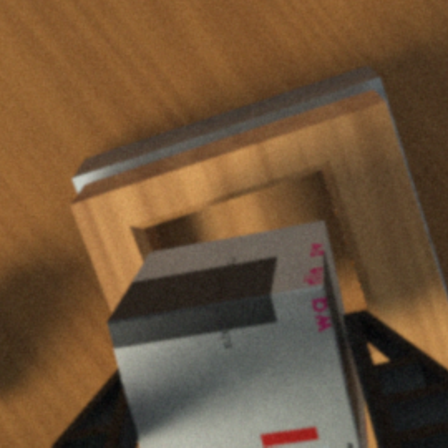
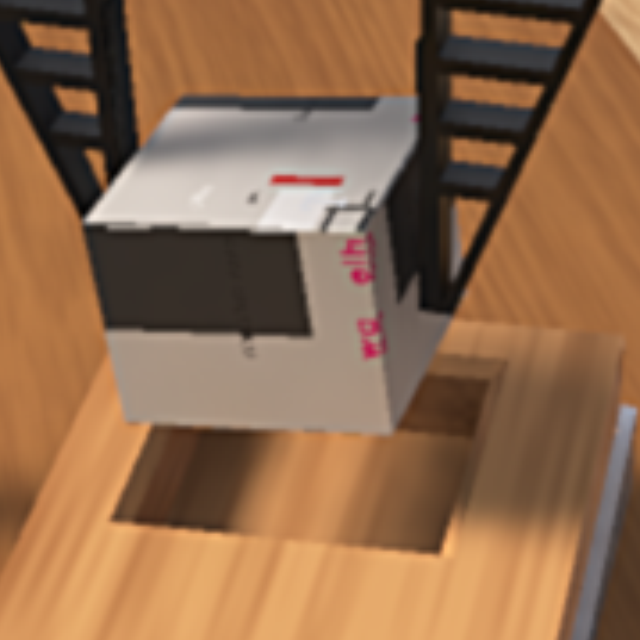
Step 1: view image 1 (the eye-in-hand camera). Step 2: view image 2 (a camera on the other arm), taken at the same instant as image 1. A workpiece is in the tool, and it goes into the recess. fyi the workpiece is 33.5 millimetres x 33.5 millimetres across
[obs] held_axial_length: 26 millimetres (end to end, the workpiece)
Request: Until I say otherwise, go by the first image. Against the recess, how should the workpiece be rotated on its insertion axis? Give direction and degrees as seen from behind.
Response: Anticlockwise 5°
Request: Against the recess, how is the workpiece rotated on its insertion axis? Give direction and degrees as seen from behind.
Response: Clockwise 5°
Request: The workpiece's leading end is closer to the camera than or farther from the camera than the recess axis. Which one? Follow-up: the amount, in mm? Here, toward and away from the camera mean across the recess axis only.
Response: 0 mm
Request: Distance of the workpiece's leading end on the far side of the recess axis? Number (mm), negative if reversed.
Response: 0
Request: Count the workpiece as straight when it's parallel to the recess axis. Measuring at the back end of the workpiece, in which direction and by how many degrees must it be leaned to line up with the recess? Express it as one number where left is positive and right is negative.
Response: -7°
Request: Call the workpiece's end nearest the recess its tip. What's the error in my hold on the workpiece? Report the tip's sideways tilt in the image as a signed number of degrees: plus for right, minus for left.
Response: 7°
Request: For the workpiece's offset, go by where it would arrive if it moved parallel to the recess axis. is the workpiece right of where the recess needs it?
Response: no
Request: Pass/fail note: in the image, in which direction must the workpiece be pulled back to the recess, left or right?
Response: Right
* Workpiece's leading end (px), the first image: (256, 320)
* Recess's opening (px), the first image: (262, 288)
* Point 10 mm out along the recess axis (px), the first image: (263, 313)
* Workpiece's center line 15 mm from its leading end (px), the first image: (246, 367)
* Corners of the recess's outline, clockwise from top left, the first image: (142, 232), (323, 173), (379, 342), (204, 397)
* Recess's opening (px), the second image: (315, 437)
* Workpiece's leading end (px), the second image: (299, 358)
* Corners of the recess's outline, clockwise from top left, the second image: (203, 340), (490, 366), (440, 545), (128, 513)
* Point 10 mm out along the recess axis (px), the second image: (312, 368)
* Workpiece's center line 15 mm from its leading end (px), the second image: (281, 245)
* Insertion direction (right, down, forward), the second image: [0.01, 0.68, 0.73]
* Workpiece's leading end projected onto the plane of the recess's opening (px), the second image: (304, 436)
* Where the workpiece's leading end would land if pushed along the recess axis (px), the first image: (255, 290)
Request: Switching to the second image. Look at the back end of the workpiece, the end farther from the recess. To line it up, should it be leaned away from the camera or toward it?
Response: Toward it
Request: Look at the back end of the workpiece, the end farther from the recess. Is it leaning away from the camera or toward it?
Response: Away
